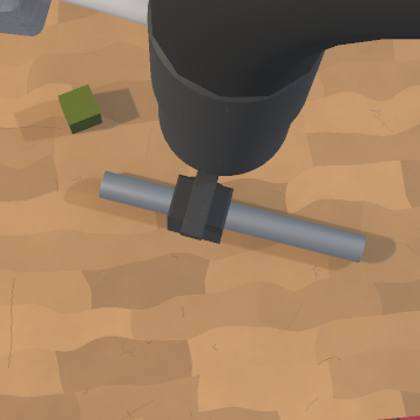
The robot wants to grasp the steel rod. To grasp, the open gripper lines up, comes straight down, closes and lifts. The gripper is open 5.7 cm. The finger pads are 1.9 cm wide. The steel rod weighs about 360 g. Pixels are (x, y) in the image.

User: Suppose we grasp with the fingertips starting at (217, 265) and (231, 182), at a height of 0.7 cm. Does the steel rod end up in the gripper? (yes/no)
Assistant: yes
